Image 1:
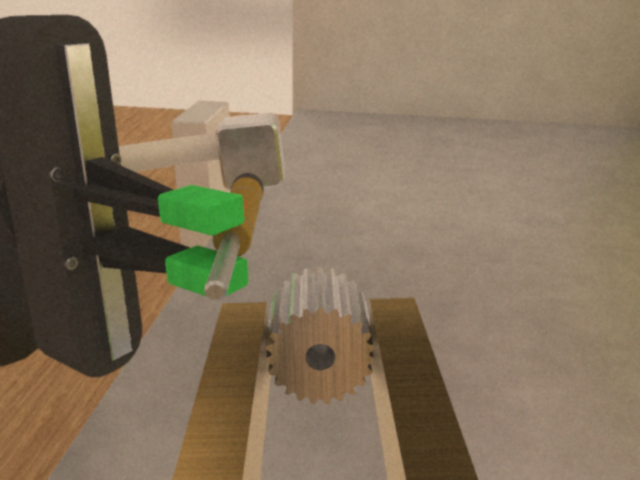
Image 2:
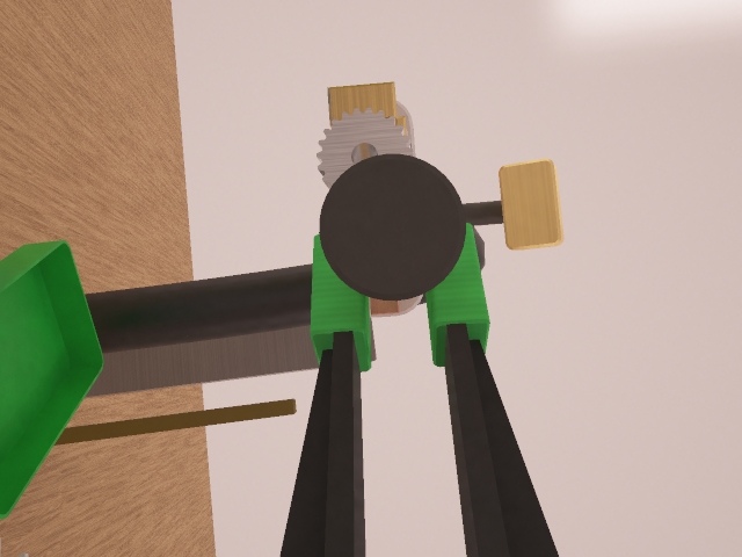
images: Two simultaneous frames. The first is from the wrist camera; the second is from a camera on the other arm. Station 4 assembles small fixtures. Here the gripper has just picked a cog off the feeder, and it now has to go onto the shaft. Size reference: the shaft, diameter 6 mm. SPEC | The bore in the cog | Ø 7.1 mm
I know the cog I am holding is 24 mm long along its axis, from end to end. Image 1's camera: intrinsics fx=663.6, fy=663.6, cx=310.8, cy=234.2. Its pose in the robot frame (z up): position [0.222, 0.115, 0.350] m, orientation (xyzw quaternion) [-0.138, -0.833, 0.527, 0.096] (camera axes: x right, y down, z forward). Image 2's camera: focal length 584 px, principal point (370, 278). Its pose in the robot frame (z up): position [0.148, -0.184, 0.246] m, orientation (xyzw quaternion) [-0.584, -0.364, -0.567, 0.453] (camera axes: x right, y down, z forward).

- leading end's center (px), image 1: (318, 311)
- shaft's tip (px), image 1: (215, 292)
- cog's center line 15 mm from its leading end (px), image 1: (319, 338)
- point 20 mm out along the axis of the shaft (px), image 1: (204, 327)
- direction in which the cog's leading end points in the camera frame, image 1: [0.00, -0.34, 0.94]
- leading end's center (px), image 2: (364, 156)
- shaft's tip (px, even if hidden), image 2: (394, 257)
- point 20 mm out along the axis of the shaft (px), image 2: (394, 259)
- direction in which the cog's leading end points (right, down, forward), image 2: [-0.04, 0.01, -1.00]
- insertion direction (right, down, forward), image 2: [-0.04, 0.01, -1.00]
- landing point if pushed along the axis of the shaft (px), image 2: (364, 154)
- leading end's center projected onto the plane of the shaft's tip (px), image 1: (318, 309)
